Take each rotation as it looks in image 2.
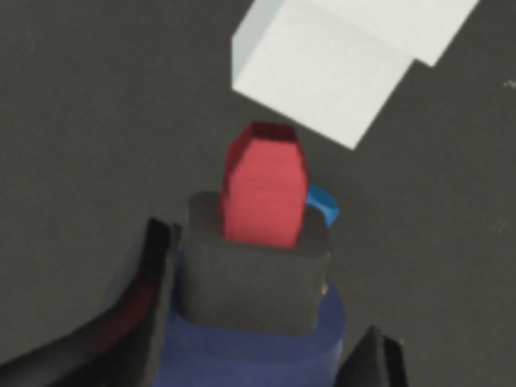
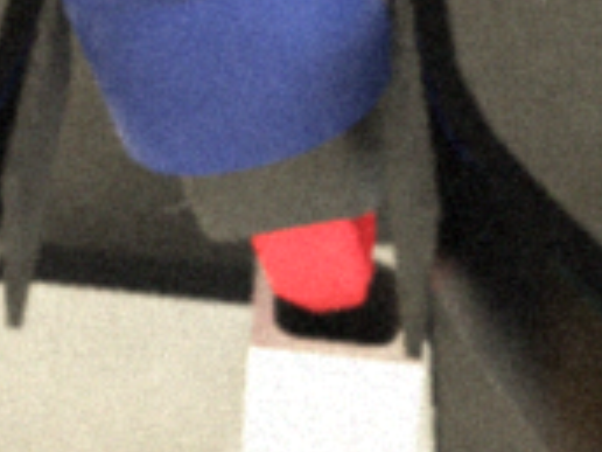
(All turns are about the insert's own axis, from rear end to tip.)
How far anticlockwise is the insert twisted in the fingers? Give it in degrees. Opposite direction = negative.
-5
